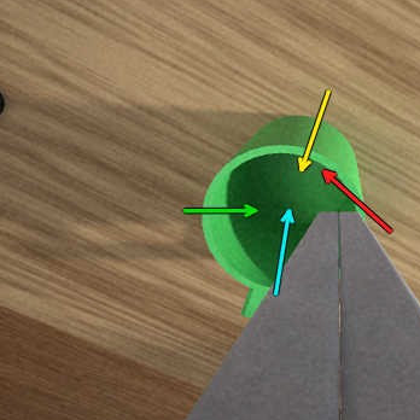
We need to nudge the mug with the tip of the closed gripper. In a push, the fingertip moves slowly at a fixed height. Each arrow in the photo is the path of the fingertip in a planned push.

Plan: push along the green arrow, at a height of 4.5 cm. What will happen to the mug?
It slides along with almost no turn.
